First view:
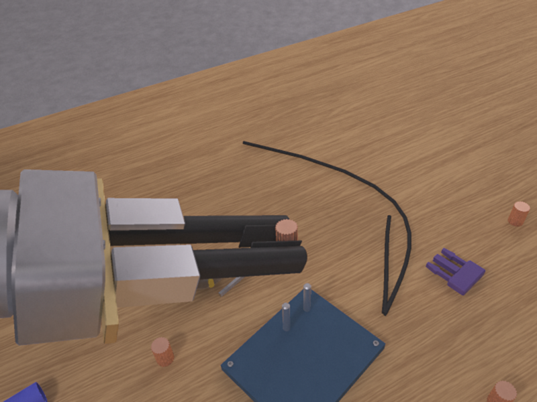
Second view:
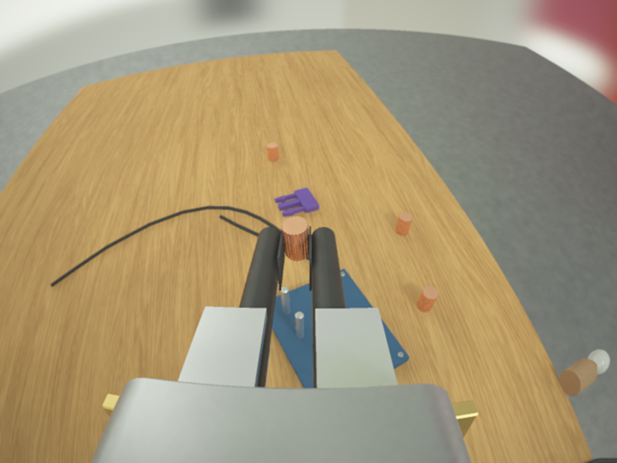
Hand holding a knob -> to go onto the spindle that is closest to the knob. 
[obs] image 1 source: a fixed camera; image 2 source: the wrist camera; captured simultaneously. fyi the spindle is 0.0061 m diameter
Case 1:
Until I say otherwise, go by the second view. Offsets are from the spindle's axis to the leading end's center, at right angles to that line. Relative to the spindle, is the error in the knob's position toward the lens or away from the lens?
Away from the lens

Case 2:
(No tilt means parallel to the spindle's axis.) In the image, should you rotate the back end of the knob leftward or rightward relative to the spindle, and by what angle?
Rightward, 3°

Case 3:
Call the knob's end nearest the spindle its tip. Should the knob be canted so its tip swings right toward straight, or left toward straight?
Left
